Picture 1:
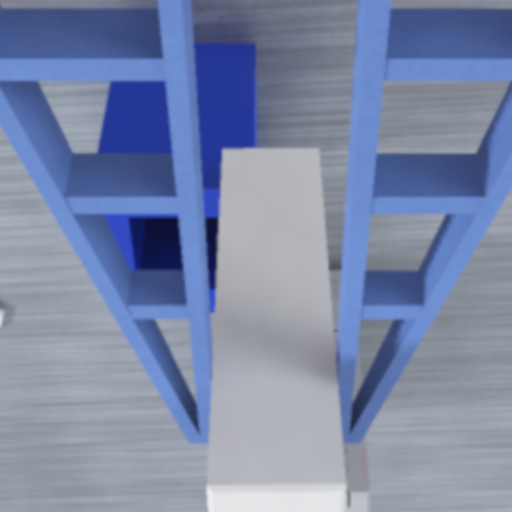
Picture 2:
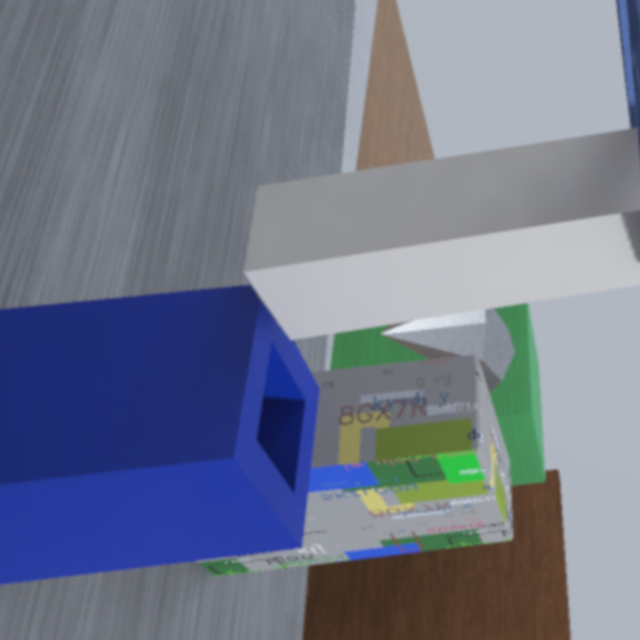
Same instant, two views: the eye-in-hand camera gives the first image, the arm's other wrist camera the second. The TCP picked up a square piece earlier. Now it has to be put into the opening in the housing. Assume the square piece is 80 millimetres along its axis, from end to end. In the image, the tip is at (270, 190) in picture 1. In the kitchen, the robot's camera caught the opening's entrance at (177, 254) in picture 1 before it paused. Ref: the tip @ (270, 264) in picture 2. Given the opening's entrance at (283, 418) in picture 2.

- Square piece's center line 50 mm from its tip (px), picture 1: (273, 375)
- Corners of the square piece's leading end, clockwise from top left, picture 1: (226, 150), (315, 149), (312, 227), (229, 228)
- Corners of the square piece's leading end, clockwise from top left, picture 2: (255, 192), (295, 258), (285, 335), (241, 272)
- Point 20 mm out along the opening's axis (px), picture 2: (418, 403)
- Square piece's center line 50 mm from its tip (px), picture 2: (604, 212)
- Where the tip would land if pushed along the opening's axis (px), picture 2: (265, 265)
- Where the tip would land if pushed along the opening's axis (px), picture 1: (270, 187)
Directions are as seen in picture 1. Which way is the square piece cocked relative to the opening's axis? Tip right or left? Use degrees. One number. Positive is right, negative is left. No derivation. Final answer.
0
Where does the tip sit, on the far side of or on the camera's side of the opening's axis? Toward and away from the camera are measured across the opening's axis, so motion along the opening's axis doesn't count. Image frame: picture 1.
Camera's side
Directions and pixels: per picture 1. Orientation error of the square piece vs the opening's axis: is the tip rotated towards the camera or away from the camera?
Away
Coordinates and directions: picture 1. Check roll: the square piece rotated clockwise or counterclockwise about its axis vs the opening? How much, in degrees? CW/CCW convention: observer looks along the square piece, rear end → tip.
0°
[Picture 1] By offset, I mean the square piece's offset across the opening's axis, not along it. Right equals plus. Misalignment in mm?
16.3 mm
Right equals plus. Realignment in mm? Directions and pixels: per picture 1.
-16.3 mm
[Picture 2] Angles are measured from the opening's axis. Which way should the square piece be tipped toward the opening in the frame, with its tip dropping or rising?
rising
